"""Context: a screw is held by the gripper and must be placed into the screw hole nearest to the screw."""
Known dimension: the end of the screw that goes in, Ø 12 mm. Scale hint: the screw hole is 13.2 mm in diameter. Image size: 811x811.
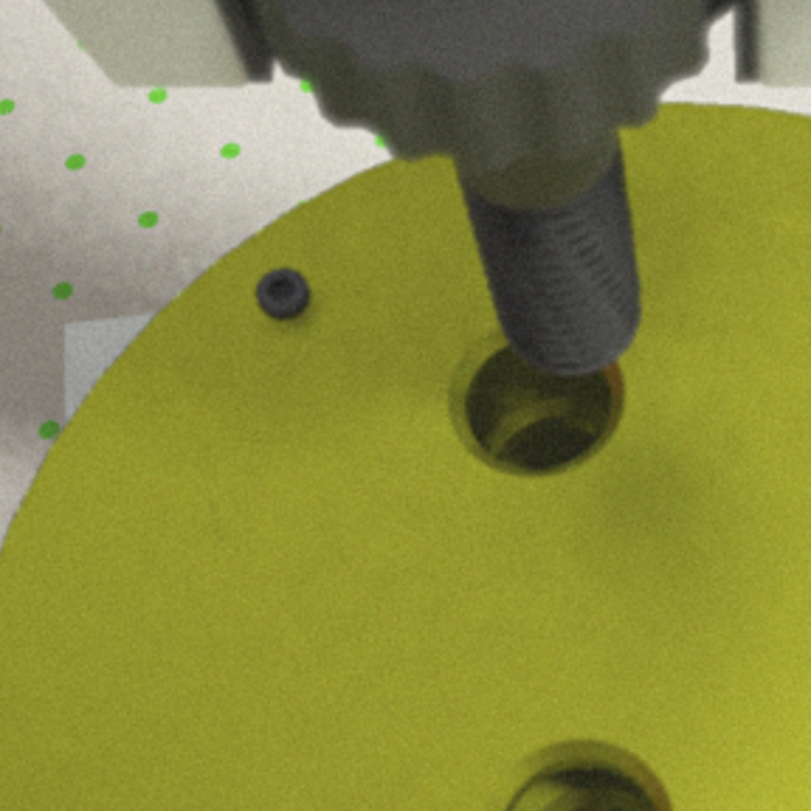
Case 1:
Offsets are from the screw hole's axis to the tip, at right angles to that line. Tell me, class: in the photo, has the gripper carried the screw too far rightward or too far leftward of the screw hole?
It has carried it too far rightward.
